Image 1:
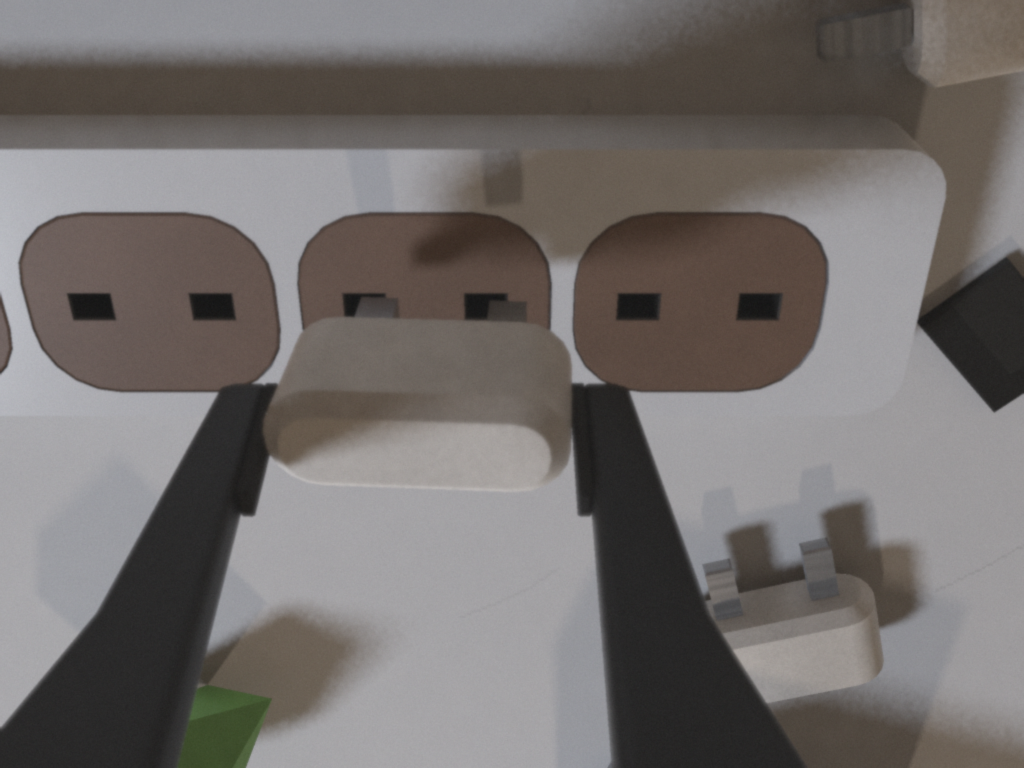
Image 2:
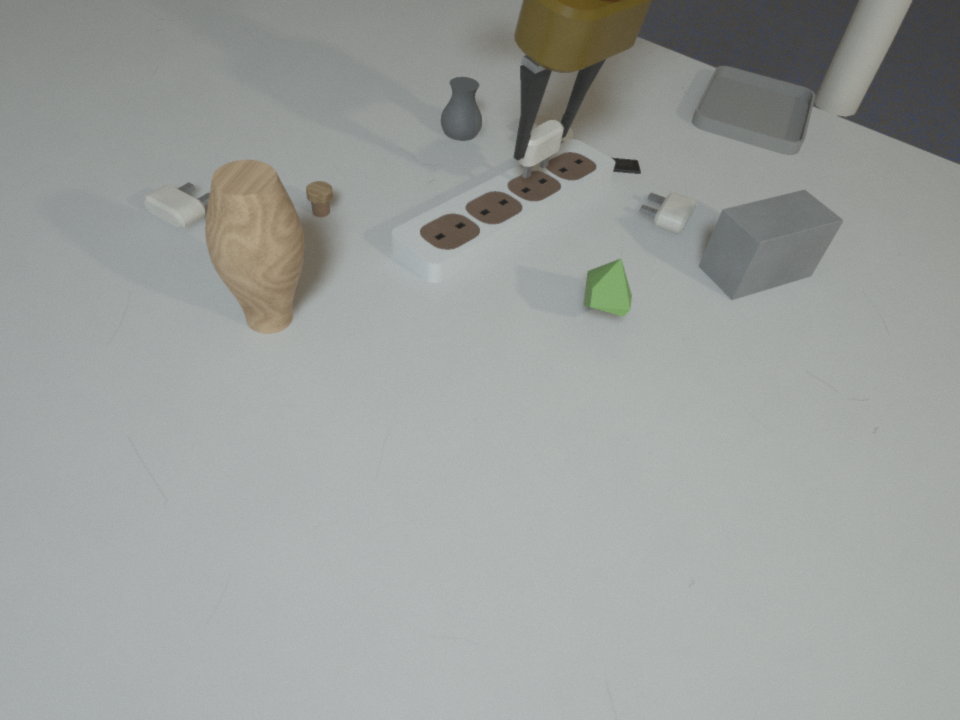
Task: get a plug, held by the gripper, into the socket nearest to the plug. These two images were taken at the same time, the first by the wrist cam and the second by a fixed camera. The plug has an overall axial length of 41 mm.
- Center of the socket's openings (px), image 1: [425, 306]
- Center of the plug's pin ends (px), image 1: [444, 307]
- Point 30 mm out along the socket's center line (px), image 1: [412, 394]
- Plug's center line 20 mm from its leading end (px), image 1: [430, 372]
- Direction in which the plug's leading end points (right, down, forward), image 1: [0.06, -0.56, 0.82]
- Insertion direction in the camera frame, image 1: [0.00, -0.52, 0.85]
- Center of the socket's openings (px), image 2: [534, 185]
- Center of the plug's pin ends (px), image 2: [535, 171]
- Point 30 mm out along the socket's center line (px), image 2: [539, 154]
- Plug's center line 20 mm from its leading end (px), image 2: [538, 151]
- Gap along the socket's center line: 9.7 mm
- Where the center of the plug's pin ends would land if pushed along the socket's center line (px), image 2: [533, 181]
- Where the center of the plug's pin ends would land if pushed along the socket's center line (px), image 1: [447, 282]
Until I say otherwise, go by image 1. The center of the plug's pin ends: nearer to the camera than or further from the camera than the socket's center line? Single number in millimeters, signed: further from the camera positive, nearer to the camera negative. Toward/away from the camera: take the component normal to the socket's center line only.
-5.4
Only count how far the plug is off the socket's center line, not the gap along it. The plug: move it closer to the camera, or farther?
Farther
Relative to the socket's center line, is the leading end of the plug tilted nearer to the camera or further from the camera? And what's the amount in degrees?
3° nearer
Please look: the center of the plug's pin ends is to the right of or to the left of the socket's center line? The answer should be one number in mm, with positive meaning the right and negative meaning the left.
+3.4
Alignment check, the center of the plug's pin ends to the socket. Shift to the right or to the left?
Left
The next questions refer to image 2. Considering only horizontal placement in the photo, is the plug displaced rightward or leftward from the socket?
It's displaced leftward.
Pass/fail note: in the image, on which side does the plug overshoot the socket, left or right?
Left
